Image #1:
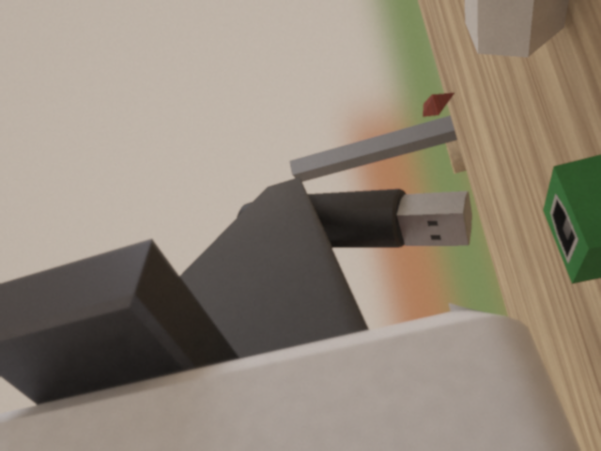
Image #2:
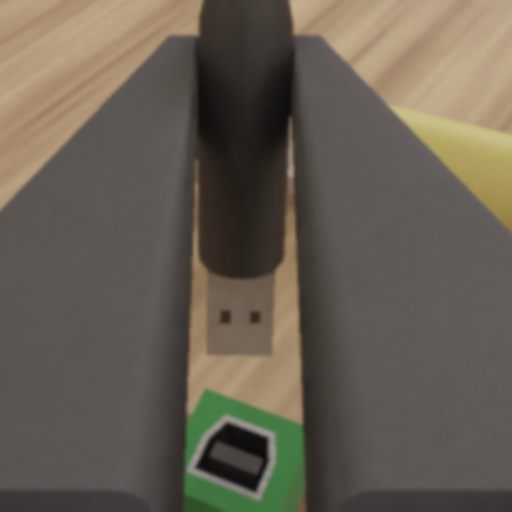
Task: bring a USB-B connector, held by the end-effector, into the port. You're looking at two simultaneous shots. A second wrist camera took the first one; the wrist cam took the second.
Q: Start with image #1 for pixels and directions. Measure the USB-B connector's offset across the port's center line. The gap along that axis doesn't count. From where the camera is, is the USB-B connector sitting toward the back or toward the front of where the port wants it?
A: back
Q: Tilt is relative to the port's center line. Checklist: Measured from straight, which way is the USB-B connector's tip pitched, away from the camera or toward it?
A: The tip is pitched 14° toward the camera.
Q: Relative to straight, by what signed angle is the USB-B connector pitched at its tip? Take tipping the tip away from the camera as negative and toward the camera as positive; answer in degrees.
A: +14°
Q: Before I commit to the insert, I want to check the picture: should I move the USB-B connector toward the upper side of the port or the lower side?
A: Move it toward the lower side in the picture.
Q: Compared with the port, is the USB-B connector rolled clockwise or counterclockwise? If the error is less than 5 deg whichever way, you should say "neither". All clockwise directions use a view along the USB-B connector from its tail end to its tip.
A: counterclockwise
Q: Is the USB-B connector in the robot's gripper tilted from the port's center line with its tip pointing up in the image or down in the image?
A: down
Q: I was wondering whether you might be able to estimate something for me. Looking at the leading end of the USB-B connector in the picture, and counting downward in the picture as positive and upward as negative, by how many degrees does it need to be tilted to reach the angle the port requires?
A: -12°
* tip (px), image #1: [469, 215]
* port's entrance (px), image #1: [562, 227]
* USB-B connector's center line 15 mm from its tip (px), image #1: [388, 218]
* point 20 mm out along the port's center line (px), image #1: [439, 255]
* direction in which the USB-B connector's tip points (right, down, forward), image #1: [0.89, -0.02, -0.45]
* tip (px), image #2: [239, 339]
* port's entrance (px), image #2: [236, 454]
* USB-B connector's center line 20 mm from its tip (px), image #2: [242, 195]
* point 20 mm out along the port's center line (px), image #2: [240, 361]
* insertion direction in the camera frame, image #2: [-0.03, 0.77, 0.64]
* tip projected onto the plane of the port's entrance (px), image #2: [237, 398]
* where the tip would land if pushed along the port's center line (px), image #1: [545, 197]
